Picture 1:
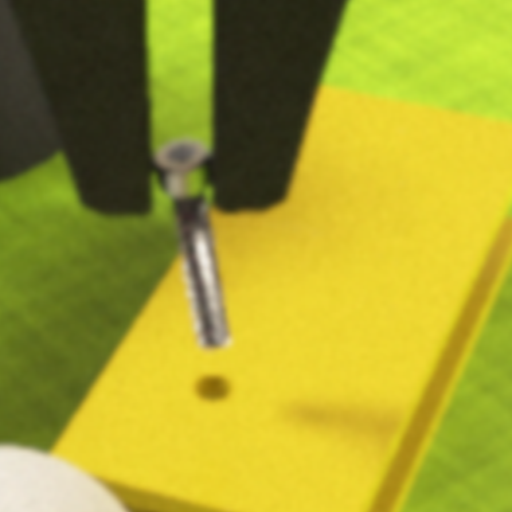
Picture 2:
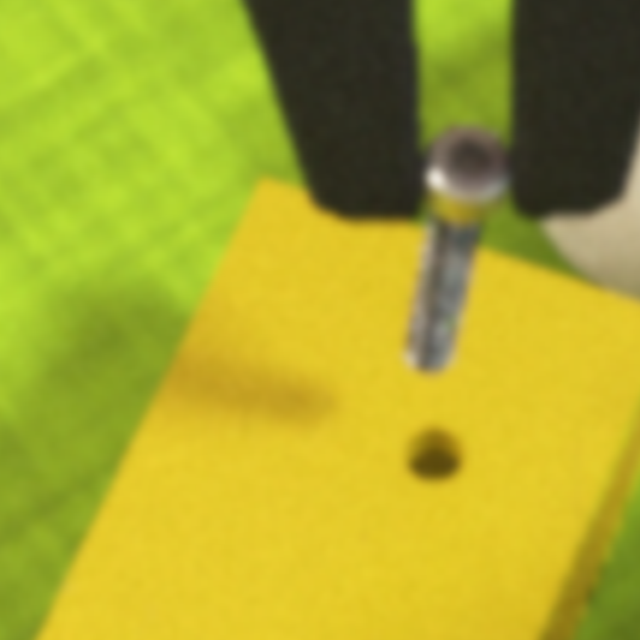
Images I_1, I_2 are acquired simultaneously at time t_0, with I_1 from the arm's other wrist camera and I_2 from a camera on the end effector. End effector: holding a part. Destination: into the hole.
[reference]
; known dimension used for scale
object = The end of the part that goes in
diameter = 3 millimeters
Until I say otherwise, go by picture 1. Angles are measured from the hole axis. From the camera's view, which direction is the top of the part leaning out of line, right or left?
Left

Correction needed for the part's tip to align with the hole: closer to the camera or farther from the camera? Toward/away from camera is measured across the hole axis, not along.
Farther
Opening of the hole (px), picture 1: (213, 387)
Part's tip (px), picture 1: (214, 340)
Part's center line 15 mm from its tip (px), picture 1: (188, 196)
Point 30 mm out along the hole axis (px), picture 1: (211, 95)
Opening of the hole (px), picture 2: (433, 454)
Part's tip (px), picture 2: (428, 353)
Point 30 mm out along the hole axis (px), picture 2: (419, 155)
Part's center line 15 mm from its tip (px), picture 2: (459, 203)
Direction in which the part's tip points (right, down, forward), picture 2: [-0.12, 0.33, 0.94]
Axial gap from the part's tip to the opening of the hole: 7.5 mm
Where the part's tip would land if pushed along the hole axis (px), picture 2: (431, 419)
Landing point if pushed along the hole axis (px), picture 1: (214, 405)
